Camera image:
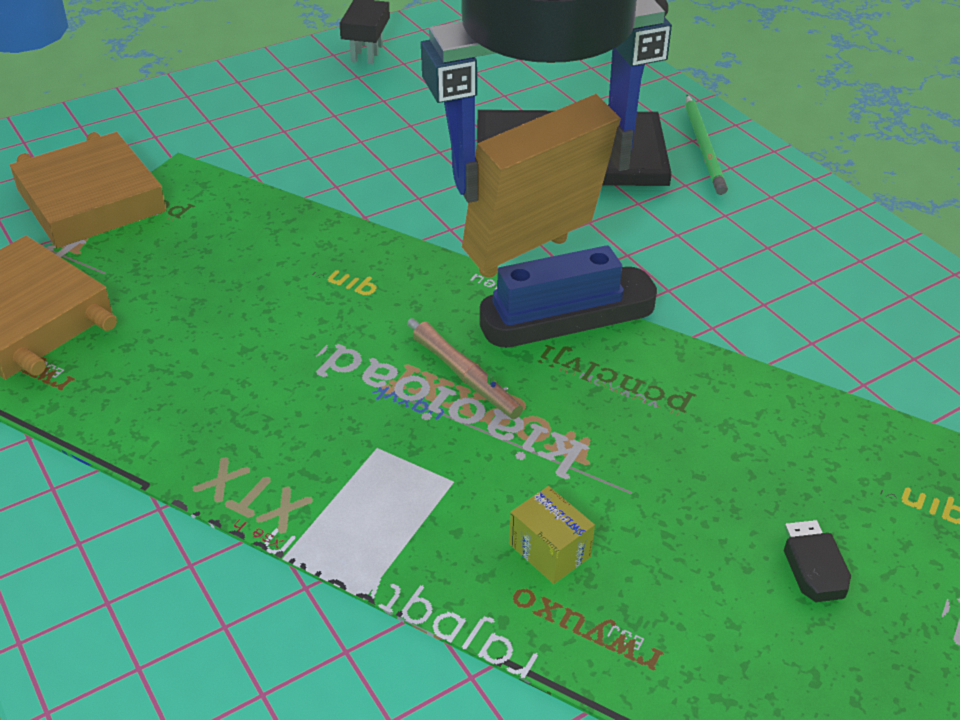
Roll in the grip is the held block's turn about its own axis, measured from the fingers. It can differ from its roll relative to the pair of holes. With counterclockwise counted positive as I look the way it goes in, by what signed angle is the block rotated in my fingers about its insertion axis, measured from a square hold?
16°

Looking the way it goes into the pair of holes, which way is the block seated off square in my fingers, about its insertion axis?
Counterclockwise

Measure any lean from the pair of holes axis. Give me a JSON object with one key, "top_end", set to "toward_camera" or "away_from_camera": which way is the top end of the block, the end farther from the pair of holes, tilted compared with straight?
{"top_end": "toward_camera"}

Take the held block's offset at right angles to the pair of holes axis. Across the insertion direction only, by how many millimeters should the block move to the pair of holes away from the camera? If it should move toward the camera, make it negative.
+9.2 mm

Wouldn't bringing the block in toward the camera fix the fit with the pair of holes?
No

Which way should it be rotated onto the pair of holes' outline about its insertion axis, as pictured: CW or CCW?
CW

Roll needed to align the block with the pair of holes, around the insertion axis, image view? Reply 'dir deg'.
cw 17

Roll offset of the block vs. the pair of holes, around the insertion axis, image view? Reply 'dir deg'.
ccw 17

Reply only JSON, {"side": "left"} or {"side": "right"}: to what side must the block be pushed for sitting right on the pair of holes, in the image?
{"side": "right"}

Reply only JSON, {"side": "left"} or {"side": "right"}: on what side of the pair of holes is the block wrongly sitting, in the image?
{"side": "left"}

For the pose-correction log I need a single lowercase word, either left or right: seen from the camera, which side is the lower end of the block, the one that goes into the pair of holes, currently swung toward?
left
